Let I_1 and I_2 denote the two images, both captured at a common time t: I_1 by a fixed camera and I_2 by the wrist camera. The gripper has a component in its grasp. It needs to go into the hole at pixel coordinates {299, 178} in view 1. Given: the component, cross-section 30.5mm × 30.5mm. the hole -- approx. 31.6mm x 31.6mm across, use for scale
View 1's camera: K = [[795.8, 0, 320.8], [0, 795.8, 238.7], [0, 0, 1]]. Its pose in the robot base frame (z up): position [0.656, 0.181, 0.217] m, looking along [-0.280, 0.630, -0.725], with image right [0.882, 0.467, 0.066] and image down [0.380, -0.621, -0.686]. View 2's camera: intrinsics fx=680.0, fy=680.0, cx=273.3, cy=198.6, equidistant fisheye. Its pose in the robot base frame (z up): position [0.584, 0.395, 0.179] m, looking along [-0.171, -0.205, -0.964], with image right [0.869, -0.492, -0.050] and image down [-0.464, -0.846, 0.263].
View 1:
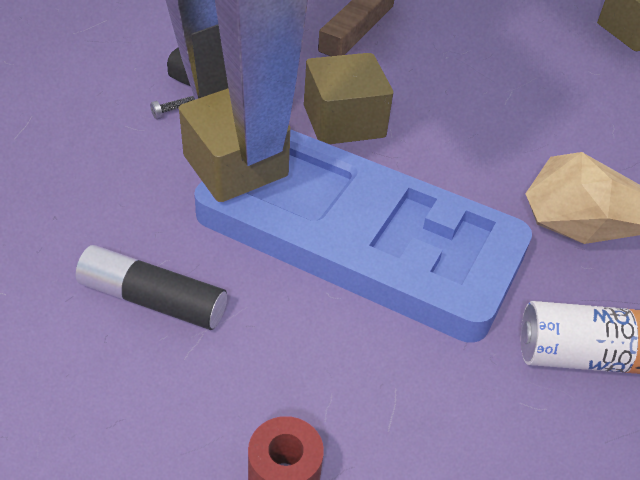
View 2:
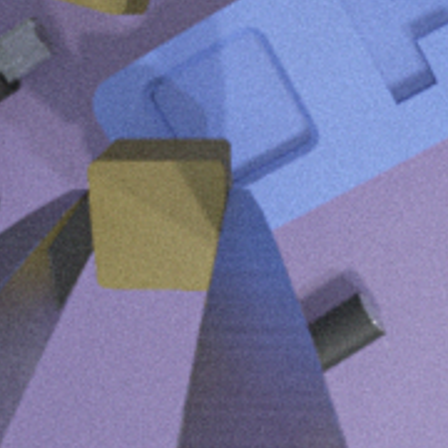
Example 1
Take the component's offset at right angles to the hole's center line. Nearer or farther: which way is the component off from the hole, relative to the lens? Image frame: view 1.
Farther
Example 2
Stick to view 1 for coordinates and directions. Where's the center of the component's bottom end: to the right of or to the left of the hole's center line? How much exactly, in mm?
Left, 24.4 mm
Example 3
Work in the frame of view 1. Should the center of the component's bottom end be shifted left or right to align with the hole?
Right
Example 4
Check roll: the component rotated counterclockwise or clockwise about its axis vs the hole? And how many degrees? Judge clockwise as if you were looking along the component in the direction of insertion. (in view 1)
Clockwise, 30°
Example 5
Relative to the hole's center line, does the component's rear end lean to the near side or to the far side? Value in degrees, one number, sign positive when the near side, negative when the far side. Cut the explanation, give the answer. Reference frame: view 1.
4
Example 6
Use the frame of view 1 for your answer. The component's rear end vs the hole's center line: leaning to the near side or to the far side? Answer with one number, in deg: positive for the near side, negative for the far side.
4
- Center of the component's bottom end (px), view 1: (235, 163)
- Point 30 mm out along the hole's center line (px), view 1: (303, 115)
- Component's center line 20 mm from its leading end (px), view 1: (234, 124)
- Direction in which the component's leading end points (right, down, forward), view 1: [-0.06, 0.64, 0.77]
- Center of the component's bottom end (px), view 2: (172, 196)
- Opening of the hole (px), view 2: (229, 116)
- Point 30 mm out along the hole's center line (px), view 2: (213, 136)
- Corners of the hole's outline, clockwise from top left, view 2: (145, 93), (252, 29), (315, 140), (207, 198)
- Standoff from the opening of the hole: 4.7 mm
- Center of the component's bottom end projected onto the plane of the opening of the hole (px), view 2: (175, 192)
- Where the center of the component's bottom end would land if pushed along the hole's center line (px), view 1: (235, 173)
